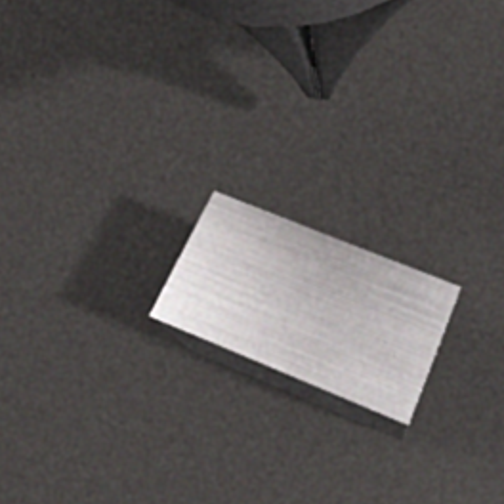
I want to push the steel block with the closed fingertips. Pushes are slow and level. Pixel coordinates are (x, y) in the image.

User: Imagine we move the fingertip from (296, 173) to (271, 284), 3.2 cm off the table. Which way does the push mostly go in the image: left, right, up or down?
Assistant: down

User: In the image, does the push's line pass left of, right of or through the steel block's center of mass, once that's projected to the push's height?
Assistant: Left of it

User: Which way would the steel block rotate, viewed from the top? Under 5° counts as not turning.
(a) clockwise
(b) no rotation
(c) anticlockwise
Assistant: c
